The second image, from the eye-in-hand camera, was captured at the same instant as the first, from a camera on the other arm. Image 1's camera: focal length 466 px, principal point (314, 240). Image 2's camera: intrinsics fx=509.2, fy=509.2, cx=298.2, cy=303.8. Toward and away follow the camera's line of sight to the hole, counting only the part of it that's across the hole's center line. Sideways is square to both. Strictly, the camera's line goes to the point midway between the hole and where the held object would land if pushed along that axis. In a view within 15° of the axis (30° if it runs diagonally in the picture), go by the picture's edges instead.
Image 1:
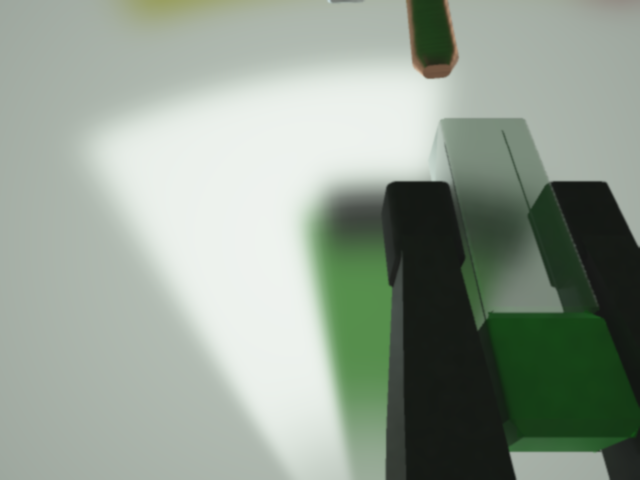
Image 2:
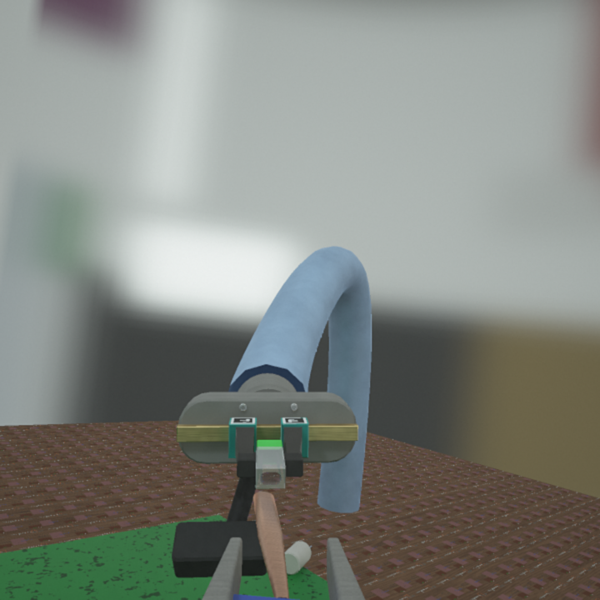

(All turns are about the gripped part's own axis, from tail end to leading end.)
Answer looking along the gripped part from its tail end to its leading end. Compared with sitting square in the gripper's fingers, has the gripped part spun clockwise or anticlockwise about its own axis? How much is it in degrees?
Clockwise, 8.7°
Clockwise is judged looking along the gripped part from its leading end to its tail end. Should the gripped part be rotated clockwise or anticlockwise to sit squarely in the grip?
Clockwise
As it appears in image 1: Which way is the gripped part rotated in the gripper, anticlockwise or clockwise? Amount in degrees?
Anticlockwise, 8.7°
